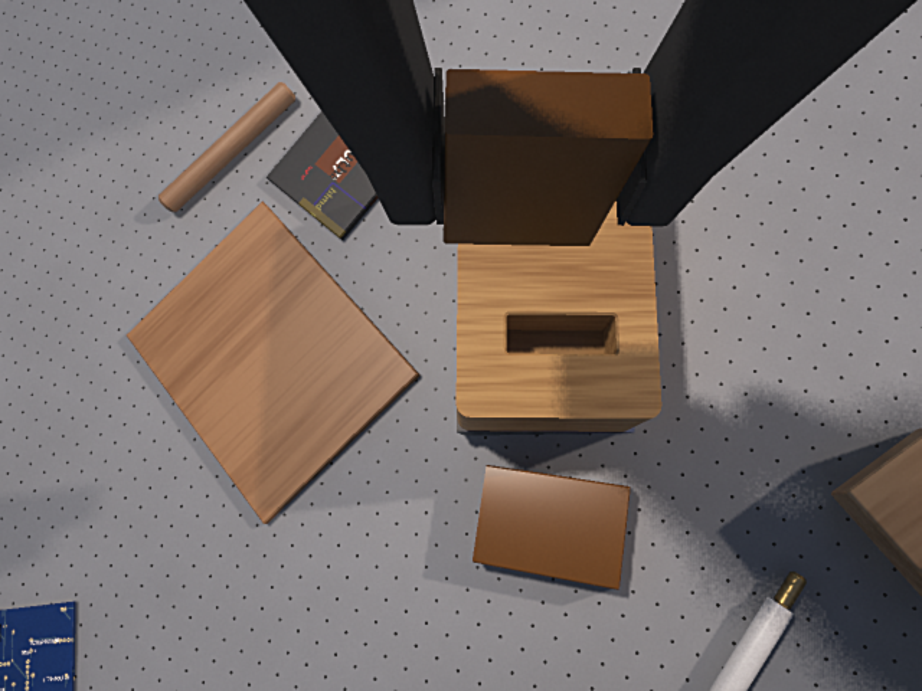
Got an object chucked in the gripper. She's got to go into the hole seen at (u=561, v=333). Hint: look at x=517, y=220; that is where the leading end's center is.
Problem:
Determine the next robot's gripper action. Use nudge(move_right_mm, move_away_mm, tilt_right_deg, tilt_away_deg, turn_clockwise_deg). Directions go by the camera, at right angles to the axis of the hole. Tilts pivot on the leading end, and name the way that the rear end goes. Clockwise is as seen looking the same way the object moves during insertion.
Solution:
nudge(19.9, -4.1, -2, -1, 0)

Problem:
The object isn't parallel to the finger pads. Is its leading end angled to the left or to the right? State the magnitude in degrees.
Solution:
Left, 2°

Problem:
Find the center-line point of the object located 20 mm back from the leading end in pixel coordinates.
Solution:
x=527, y=181

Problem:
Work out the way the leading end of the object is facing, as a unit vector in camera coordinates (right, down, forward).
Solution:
[-0.03, 0.23, 0.97]

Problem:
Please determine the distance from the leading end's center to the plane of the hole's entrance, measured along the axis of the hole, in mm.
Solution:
63 mm

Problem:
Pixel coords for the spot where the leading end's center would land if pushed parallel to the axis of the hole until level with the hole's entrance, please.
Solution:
x=503, y=300
